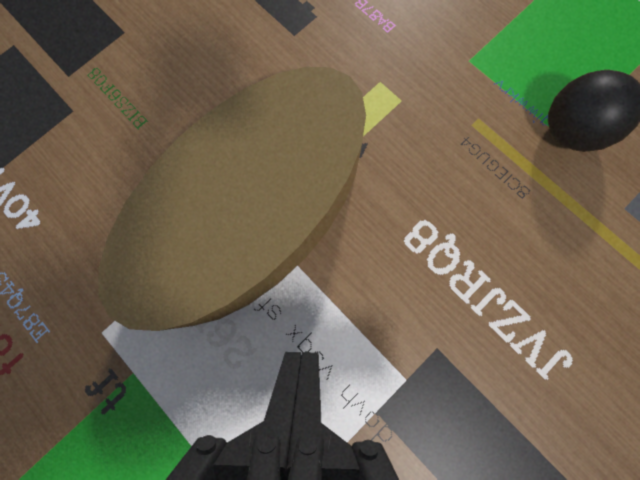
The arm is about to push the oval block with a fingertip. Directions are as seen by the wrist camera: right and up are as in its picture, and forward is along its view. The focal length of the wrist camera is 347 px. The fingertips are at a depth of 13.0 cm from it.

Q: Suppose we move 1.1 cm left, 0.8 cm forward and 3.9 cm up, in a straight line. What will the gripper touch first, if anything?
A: The oval block
